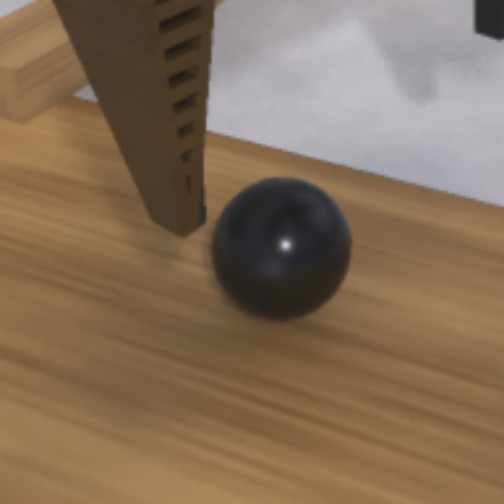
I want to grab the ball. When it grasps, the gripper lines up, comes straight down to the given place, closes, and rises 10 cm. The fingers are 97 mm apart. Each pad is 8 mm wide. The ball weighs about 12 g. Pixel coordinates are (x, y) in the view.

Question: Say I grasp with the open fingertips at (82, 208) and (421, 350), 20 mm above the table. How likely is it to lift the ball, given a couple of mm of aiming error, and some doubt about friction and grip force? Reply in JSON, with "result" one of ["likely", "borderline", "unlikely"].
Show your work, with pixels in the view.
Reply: Way in: clear.
The fingers overlap it by 8 mm from their tips.
They meet a corner or a slope.
That's too steep for friction to hold.
Answer: {"result": "unlikely"}
